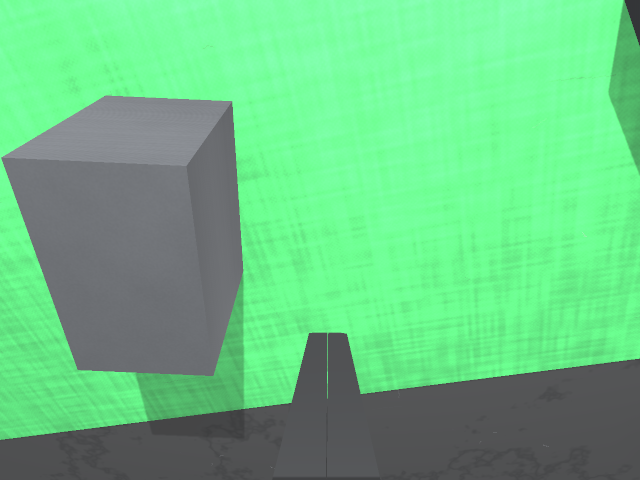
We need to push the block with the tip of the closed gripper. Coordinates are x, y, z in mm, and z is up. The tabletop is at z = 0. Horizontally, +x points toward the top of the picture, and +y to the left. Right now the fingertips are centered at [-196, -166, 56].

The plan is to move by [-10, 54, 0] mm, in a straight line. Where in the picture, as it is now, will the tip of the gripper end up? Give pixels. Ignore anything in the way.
[170, 359]

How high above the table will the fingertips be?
56 mm

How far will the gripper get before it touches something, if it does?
About 33 mm

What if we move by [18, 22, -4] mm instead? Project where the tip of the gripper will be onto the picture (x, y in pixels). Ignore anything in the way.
[259, 289]

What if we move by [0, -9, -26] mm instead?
[352, 292]

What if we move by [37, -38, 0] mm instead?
[460, 249]
